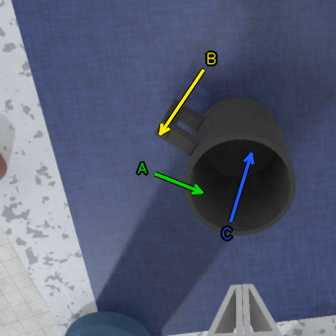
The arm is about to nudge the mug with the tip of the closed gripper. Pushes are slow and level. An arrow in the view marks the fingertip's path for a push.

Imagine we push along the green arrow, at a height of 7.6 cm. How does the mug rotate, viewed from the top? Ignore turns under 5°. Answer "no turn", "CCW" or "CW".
CCW

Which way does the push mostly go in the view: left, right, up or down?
right
